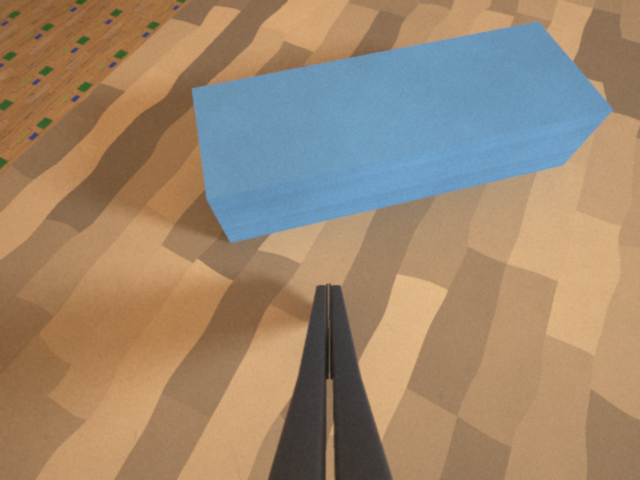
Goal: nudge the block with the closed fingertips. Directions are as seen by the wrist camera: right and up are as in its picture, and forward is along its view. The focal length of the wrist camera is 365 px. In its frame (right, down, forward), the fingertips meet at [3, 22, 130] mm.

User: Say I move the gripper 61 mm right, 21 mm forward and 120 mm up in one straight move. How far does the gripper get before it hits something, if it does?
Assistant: About 43 mm

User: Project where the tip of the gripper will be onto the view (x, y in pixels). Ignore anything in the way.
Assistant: [475, 3]
